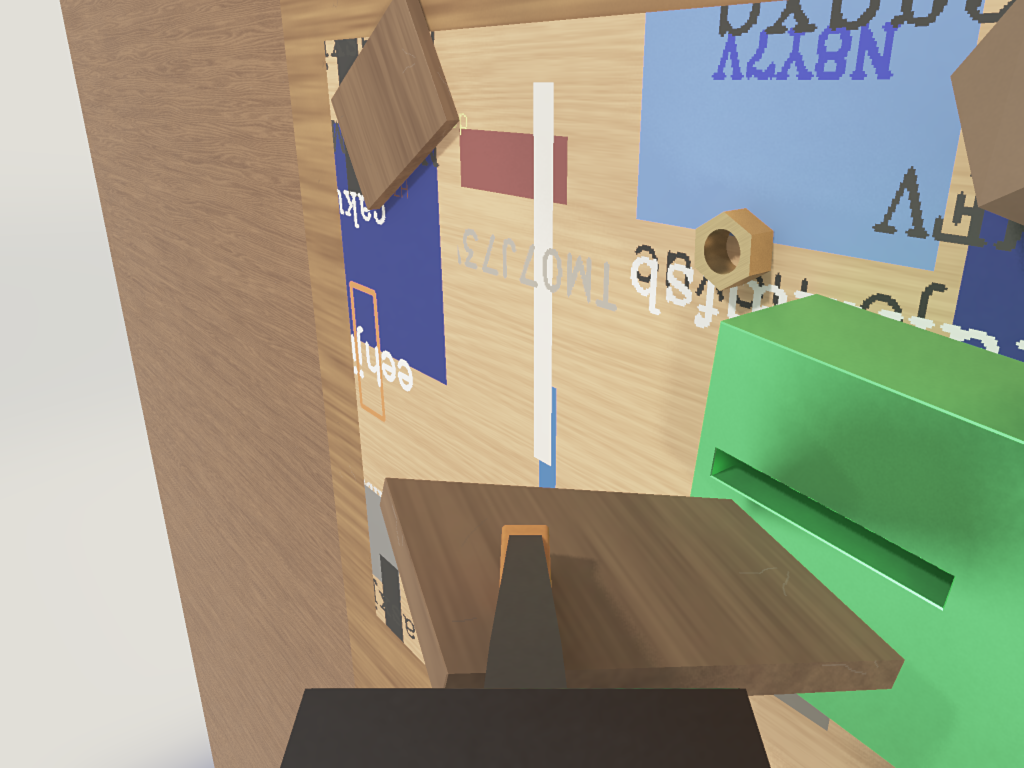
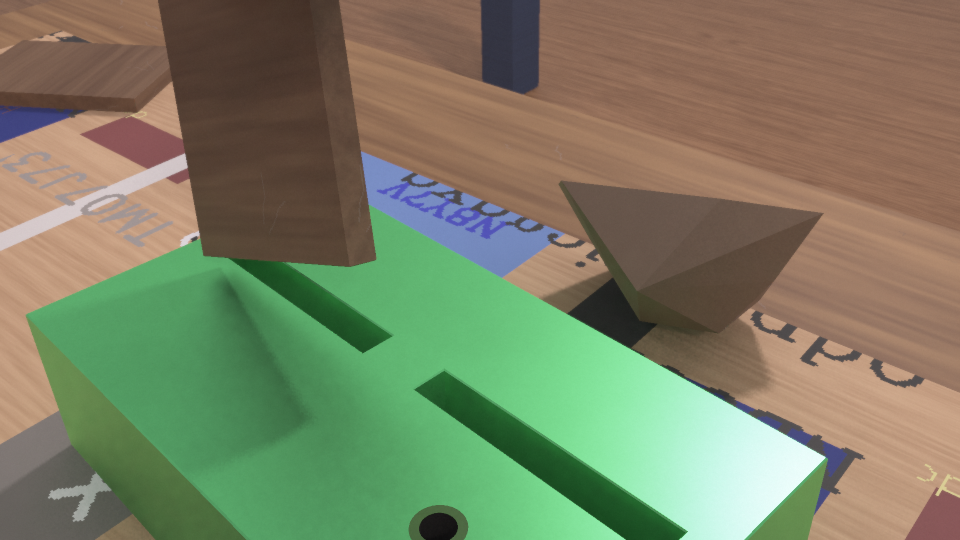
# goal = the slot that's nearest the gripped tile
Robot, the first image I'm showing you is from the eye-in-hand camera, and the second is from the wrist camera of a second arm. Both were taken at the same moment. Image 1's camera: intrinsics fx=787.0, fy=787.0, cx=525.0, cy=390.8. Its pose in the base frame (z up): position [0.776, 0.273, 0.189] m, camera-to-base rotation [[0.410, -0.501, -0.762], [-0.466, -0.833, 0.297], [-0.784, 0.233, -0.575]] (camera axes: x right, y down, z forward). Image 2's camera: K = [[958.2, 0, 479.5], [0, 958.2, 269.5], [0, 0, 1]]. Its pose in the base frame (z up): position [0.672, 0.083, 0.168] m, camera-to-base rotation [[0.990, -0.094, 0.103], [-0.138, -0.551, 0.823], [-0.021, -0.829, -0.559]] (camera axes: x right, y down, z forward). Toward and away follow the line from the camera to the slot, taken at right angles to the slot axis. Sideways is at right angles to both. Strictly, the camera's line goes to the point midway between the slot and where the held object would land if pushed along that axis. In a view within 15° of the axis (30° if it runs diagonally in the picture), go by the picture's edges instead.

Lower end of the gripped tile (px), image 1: [800, 580]
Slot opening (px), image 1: [817, 520]
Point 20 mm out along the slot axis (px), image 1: [763, 550]
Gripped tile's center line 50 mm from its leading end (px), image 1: [593, 576]
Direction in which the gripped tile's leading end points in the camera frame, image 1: [0.92, 0.10, 0.37]
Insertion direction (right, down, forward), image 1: [0.78, -0.23, 0.58]
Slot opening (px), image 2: [296, 287]
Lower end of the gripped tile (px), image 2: [282, 258]
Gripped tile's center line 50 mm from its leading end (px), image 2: [243, 22]
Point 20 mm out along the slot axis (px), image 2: [284, 213]
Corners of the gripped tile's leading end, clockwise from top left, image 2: [203, 256], [228, 250], [376, 260], [349, 267]
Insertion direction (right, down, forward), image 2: [0.02, 0.83, 0.56]
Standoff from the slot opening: 14.1 mm
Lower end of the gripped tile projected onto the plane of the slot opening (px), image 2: [290, 310]
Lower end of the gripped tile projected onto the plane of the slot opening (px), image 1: [837, 557]
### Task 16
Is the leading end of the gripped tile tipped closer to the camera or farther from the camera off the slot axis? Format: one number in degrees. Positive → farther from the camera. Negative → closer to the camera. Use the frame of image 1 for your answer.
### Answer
-2
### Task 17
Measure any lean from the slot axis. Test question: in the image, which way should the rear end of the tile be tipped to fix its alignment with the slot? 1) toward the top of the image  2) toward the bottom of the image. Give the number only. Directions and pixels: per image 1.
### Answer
2
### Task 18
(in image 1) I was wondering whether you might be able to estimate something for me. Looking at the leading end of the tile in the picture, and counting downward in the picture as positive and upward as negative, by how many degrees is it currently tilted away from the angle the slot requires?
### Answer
+24°
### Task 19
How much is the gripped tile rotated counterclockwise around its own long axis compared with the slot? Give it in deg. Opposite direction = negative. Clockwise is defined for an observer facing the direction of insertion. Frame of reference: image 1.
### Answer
1
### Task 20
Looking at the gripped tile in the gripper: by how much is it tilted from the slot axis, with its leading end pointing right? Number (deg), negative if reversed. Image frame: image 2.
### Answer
0
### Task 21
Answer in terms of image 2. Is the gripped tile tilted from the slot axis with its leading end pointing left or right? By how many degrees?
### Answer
0°
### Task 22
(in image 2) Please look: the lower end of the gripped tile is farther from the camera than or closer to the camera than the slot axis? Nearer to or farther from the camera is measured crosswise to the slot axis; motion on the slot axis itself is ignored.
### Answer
Closer
